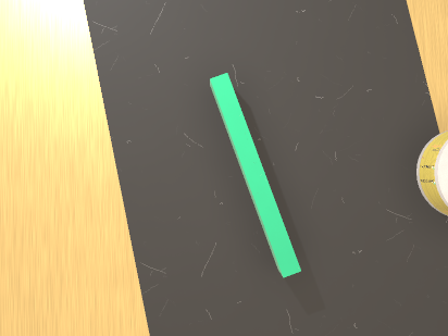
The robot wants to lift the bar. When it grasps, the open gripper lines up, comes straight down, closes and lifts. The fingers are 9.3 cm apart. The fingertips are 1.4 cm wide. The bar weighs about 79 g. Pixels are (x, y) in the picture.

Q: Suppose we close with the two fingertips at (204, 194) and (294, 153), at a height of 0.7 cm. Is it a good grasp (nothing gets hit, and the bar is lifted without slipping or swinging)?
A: Yes
